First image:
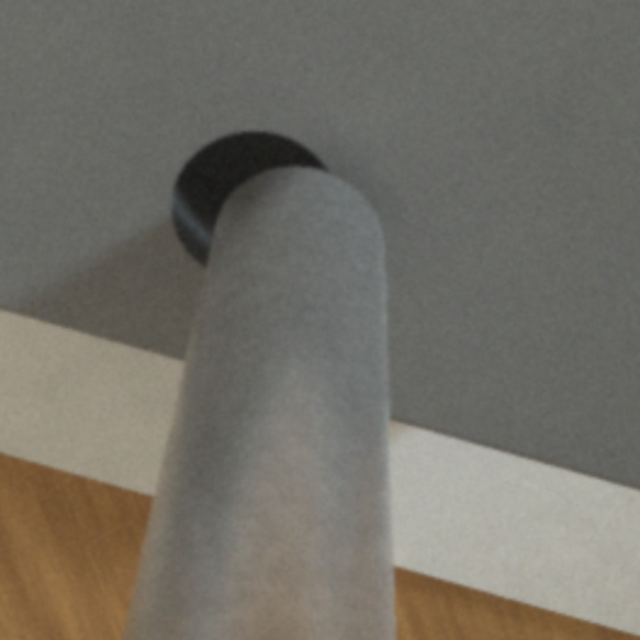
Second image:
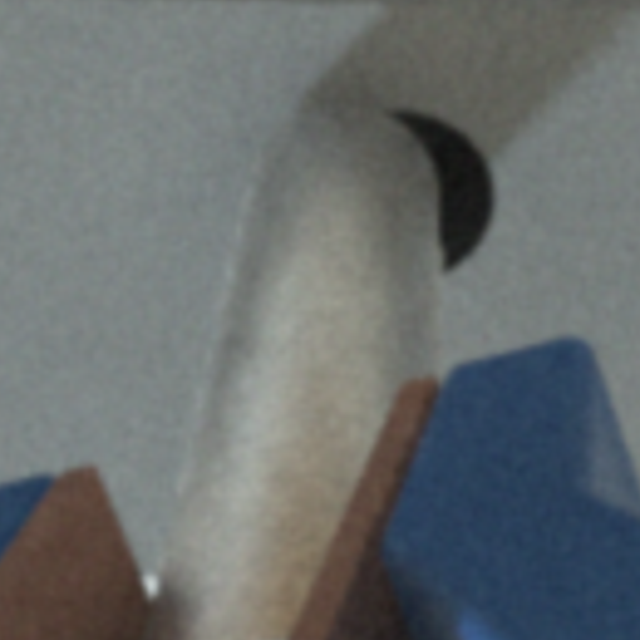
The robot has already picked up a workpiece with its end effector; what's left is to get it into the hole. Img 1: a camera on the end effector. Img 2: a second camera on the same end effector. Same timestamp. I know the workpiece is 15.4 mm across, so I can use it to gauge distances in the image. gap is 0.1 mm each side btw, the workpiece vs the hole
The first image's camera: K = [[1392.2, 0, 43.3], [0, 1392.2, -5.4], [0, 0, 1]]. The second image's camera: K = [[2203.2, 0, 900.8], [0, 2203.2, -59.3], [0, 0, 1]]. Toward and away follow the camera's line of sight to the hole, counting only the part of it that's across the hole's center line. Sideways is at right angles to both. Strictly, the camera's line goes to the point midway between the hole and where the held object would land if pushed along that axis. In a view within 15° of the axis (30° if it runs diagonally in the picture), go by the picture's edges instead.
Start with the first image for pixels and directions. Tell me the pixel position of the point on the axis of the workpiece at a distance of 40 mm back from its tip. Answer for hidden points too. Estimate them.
(270, 518)
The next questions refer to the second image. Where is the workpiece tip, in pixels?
(343, 194)
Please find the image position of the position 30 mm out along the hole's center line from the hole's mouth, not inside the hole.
(354, 351)
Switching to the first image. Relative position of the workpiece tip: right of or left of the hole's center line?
right
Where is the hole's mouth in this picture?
(254, 208)
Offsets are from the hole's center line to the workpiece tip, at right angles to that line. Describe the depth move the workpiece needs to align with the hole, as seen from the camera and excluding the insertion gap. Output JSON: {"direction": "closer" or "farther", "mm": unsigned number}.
{"direction": "closer", "mm": 2.8}
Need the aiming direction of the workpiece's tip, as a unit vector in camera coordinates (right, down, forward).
[0.22, -0.28, 0.93]
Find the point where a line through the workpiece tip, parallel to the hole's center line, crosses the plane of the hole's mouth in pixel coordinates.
(296, 232)
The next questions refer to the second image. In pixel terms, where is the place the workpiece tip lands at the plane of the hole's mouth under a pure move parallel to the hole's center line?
(347, 183)
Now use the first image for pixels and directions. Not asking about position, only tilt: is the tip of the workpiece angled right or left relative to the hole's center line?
right
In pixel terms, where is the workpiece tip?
(298, 244)
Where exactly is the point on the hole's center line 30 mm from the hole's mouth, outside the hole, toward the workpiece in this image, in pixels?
(268, 381)
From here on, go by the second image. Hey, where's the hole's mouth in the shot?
(401, 197)
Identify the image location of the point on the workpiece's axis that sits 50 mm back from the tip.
(316, 461)
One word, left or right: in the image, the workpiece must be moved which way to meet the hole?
right
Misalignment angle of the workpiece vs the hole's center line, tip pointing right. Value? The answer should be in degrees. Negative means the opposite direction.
-5
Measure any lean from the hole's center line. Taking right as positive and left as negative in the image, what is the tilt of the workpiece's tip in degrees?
-5°
